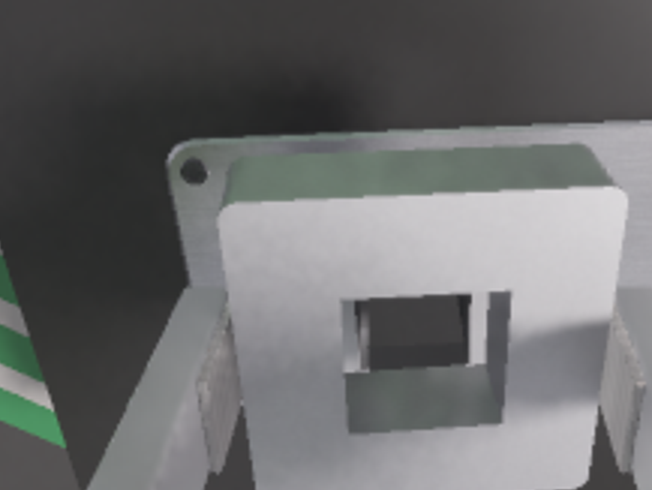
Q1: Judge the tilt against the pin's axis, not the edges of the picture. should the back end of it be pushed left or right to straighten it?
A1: left
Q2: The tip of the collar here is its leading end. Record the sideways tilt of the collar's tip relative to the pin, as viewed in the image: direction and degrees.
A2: Left, 4°
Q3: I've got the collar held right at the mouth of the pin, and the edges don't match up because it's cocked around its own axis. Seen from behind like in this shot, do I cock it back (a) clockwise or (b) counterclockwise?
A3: b
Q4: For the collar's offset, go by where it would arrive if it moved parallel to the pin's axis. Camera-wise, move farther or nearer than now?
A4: Farther
